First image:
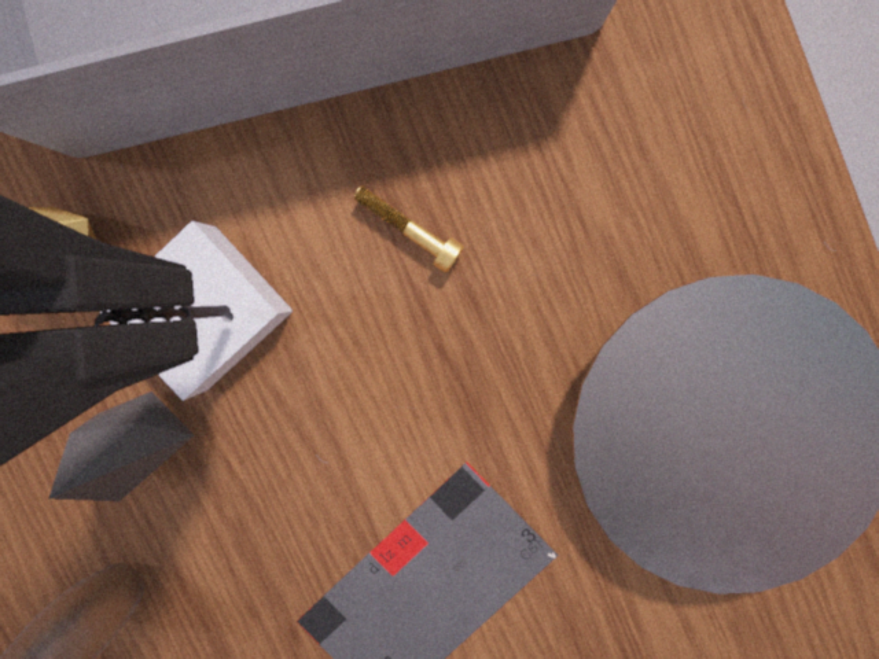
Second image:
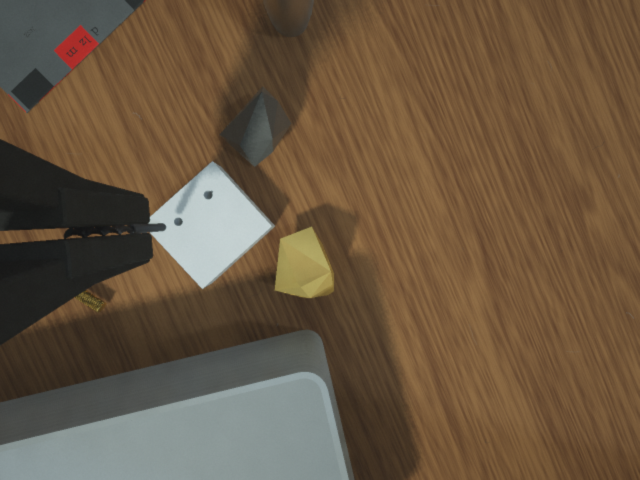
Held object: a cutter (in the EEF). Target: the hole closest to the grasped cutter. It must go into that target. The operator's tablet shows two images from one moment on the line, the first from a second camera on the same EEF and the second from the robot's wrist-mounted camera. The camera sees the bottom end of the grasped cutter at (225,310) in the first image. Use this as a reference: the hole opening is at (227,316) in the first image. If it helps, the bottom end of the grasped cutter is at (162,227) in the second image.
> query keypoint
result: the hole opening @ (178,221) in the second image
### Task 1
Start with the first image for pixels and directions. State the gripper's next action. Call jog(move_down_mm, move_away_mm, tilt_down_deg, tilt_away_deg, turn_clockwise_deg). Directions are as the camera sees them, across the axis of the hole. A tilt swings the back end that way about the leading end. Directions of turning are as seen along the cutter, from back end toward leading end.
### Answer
jog(2.0, 3.7, 1, 2, 0)
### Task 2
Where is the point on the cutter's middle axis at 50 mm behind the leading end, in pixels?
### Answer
(130,316)
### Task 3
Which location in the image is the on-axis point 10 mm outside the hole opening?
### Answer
(214,318)
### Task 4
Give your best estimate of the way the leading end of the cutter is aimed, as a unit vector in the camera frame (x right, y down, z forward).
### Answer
[-0.01, -0.04, 1.00]
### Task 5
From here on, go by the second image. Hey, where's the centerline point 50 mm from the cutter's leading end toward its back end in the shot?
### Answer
(90,231)
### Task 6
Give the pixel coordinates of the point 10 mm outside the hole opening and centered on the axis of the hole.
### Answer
(170,221)
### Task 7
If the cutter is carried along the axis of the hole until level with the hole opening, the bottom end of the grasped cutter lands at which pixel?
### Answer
(170,227)
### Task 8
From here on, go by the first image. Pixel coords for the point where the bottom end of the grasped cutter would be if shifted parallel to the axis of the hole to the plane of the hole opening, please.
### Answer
(237,309)
